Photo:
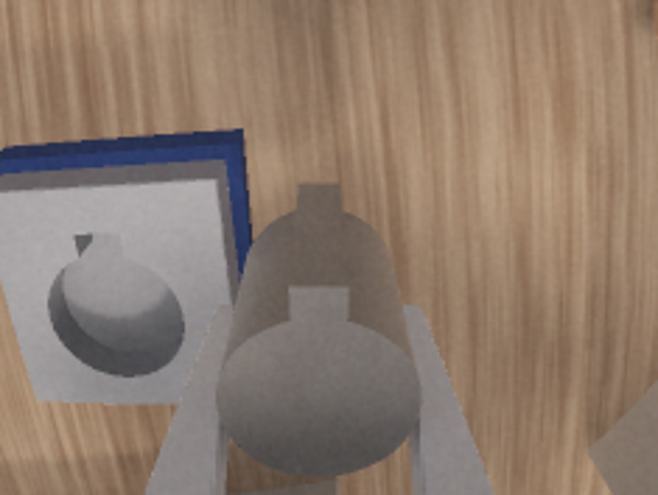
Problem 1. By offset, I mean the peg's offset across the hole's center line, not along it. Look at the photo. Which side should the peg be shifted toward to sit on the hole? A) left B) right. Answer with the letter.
A

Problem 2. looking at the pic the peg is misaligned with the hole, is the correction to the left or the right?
to the left

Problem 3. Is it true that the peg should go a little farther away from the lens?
Yes

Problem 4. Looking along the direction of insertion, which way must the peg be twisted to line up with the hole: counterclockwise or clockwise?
counterclockwise
